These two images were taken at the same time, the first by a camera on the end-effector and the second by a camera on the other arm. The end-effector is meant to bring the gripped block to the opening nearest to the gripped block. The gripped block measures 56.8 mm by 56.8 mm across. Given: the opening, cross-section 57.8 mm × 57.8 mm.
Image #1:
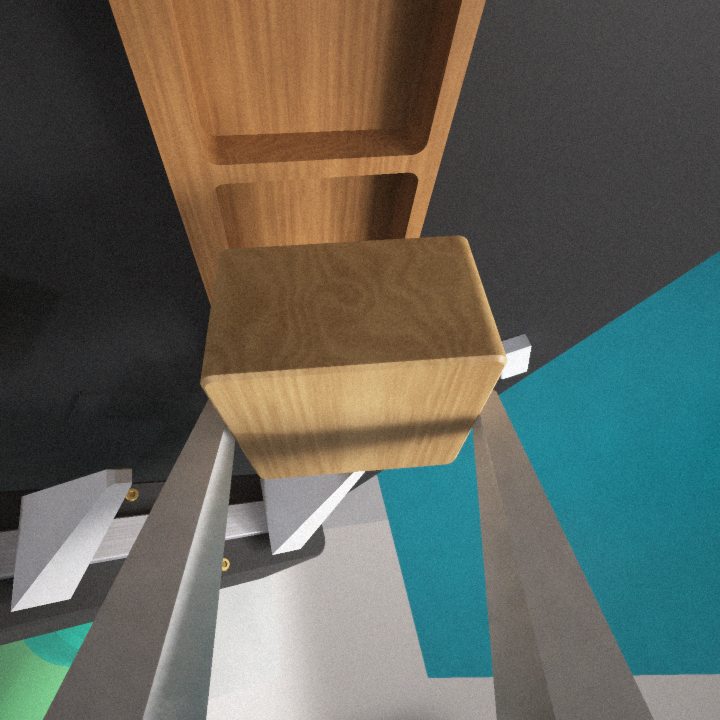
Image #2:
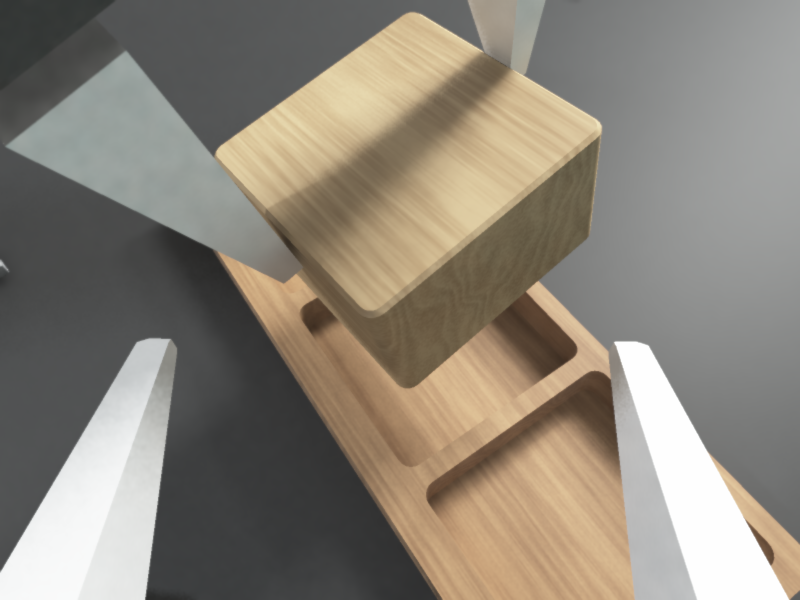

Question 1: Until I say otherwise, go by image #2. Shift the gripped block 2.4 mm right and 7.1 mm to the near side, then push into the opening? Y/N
No. Tilt the gripped block's rear end 8° right and 3° to the far side, pivoting on its leading end. Roll it 5° clockwise, as seen from its rear end. Then make that move, and guide it straight in.
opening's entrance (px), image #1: (319, 255)
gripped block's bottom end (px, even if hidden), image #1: (347, 319)
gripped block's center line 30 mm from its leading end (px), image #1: (356, 417)
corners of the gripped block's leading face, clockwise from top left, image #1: (220, 249), (465, 235), (431, 365), (266, 377)
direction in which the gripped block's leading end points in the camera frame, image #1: [-0.09, -0.83, 0.55]
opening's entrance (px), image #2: (434, 330)
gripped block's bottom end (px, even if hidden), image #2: (422, 238)
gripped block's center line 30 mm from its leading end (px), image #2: (397, 153)
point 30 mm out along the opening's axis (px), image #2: (433, 268)
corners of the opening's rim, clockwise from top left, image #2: (294, 310), (455, 218), (583, 351), (407, 472)
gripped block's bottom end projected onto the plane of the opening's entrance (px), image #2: (425, 308)
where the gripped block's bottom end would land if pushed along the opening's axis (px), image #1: (325, 238)

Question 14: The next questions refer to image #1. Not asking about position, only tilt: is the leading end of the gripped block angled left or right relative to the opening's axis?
right

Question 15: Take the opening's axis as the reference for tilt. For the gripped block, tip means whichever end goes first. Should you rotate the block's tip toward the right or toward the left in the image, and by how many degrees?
Toward the left, 8°
